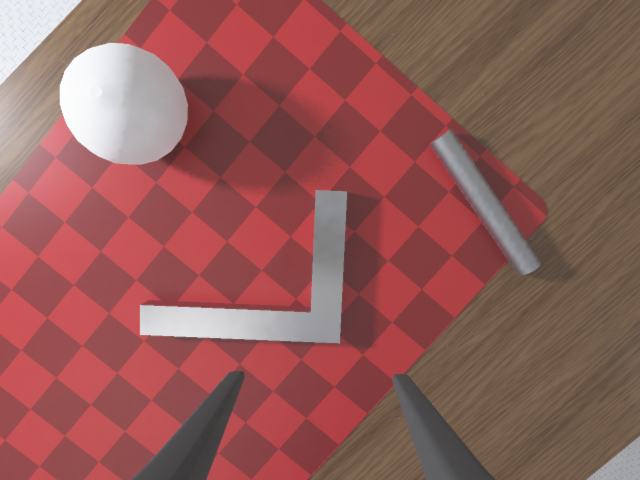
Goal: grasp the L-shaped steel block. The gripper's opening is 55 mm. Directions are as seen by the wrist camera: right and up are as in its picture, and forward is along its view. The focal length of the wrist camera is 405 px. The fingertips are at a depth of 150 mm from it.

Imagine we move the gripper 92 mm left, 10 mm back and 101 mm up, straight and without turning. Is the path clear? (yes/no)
yes

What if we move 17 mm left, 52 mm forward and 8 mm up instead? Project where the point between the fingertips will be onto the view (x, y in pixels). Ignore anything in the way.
(285, 325)

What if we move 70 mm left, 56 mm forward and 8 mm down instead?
(181, 355)

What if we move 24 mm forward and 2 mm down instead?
(318, 361)

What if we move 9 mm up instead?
(318, 352)

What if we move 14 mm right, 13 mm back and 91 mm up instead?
(359, 122)

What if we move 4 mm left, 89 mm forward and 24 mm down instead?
(311, 366)

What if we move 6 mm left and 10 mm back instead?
(301, 387)

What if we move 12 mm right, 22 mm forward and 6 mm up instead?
(347, 346)
